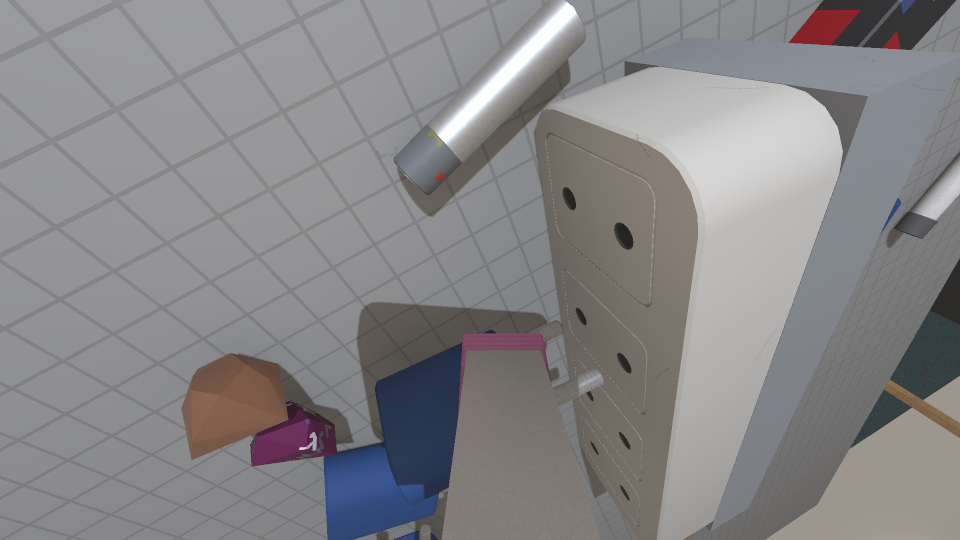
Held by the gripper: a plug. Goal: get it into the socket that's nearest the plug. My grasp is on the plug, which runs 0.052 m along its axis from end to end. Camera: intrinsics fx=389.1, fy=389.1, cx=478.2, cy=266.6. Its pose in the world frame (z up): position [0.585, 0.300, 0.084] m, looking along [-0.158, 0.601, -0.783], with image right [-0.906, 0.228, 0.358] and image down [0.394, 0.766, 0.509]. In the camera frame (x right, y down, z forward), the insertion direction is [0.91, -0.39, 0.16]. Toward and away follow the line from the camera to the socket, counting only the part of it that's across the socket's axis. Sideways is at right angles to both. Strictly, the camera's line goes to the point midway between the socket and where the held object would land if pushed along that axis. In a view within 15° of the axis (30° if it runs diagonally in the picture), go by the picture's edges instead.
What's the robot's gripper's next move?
It's lined up and straight, so slide it straight in.
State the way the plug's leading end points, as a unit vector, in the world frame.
[-1.00, 0.00, 0.01]
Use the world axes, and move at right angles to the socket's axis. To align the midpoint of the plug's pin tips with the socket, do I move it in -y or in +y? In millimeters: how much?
0 mm
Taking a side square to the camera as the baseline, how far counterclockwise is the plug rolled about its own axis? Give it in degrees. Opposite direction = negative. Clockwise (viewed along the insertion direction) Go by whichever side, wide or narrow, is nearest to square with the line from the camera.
36
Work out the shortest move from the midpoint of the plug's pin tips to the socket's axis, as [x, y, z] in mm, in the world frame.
[0.0, 0.0, 0.1]
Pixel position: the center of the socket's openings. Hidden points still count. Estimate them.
[601, 338]
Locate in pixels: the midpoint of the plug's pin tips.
[578, 348]
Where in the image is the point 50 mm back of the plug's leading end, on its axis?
[402, 434]
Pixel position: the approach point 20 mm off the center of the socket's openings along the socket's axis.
[535, 370]
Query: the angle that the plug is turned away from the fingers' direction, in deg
70°
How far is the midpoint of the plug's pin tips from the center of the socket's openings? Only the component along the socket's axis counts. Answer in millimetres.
7 mm
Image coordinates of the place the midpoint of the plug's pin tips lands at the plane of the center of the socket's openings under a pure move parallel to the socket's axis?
[600, 338]
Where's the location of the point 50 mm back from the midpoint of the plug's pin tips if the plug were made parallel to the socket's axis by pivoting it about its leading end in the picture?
[402, 435]
